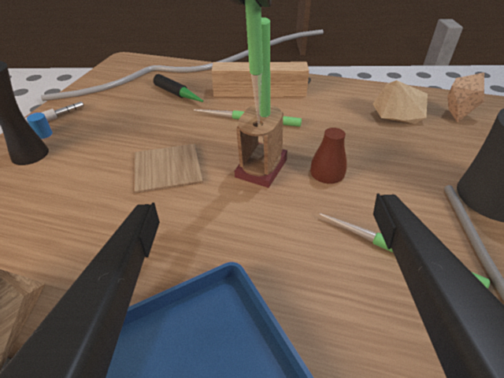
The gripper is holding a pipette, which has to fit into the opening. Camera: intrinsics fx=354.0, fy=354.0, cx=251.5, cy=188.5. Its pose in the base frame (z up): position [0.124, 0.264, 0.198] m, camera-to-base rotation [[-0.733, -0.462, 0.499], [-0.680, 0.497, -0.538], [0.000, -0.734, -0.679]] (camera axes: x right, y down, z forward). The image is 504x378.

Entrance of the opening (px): [257, 123]
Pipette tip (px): [258, 123]
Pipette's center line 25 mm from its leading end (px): [257, 95]
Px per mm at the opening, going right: 1.3
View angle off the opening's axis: 52°
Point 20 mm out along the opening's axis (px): [257, 101]

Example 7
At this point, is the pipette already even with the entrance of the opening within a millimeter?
Yes
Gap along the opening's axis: 0 mm
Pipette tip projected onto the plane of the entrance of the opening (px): [258, 124]

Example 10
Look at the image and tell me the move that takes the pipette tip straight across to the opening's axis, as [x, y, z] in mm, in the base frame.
[0.6, 0.2, 0.0]

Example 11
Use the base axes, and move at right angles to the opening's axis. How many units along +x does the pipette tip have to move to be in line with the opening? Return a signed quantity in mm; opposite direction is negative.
1

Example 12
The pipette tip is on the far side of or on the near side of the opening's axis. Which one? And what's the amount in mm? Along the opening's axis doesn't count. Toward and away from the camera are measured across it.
0 mm

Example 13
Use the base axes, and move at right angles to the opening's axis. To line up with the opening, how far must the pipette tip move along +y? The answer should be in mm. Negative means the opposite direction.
0

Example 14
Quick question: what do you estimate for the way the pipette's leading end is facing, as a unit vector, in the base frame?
[0.02, -0.10, -0.99]
